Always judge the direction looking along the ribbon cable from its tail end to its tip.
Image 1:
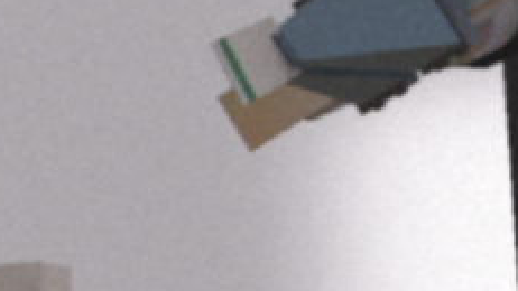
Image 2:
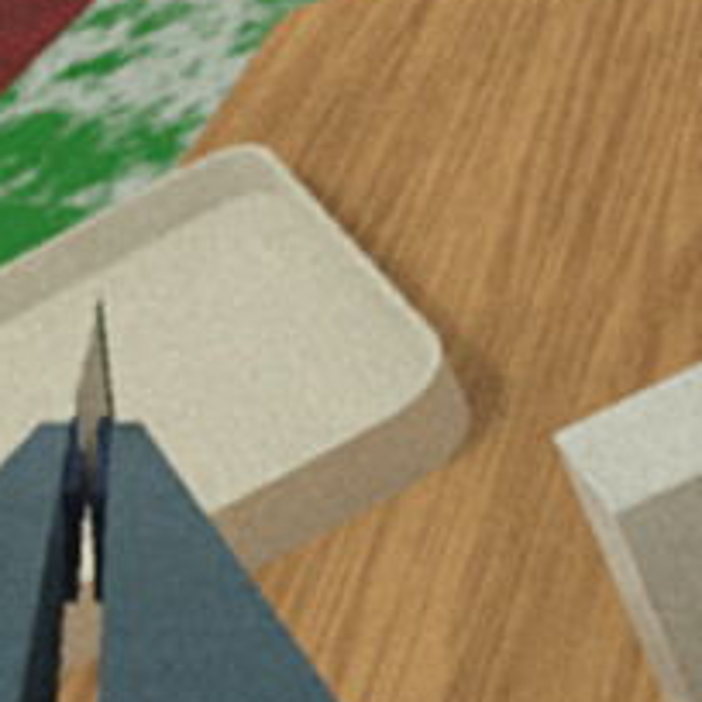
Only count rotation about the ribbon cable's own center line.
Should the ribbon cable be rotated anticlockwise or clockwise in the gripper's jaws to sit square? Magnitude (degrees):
Clockwise, 6°
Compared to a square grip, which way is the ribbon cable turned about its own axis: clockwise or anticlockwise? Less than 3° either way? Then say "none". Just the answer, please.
Anticlockwise
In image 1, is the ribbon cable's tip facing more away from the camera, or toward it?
Toward
